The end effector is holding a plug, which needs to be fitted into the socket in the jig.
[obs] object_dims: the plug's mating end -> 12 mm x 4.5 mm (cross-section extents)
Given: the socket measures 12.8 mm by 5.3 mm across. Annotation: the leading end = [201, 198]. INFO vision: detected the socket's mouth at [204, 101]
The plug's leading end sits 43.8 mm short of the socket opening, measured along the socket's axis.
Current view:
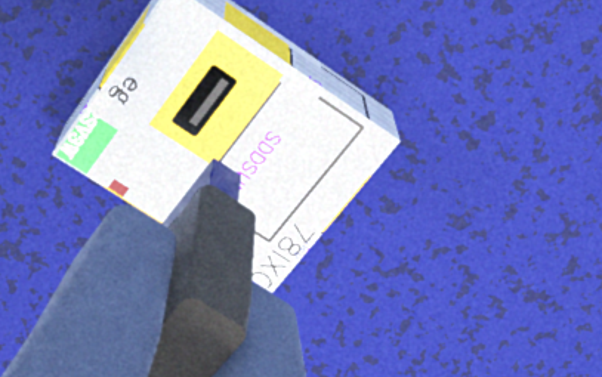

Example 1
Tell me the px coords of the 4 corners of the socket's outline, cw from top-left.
[212, 63], [239, 80], [195, 138], [169, 121]
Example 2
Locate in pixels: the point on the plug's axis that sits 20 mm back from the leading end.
[188, 280]
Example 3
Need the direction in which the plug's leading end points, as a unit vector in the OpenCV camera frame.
[0.06, -0.44, 0.90]
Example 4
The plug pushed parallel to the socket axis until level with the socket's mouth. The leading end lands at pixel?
[216, 82]
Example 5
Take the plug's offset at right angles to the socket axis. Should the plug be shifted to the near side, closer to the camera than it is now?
No
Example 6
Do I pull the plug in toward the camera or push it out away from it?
Push it out away from the camera, 3.5 mm.
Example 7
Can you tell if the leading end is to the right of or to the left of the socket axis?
Right
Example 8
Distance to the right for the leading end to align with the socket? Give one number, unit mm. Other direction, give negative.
-1.5
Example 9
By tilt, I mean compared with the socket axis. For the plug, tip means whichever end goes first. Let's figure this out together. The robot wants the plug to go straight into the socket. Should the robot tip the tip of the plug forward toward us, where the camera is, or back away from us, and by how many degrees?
Back away from us, 2 degrees.
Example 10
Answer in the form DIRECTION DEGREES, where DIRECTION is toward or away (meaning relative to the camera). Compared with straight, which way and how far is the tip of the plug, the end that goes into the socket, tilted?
toward 2
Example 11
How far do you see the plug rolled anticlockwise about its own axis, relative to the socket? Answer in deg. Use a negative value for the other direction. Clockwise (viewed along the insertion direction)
0
